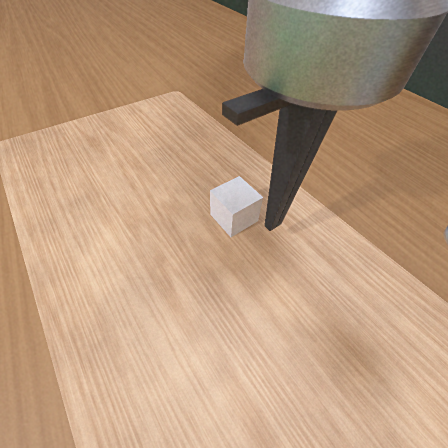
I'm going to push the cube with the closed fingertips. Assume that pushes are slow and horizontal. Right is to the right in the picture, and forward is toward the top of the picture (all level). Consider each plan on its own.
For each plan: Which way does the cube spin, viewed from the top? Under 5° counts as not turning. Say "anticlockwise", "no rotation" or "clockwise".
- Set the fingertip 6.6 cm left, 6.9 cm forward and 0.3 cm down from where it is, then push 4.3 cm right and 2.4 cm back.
clockwise
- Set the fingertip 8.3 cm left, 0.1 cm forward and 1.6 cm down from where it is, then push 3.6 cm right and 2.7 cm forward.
clockwise
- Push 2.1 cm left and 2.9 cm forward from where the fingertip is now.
anticlockwise
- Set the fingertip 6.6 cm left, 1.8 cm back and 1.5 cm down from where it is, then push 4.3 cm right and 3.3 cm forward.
anticlockwise
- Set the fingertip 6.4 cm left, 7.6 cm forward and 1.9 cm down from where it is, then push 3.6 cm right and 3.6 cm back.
clockwise
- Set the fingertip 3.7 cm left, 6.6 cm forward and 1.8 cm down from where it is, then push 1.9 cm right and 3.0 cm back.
clockwise
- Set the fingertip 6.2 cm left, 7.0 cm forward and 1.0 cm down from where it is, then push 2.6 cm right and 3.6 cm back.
no rotation
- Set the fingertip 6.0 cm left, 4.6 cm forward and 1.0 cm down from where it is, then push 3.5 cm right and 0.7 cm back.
clockwise
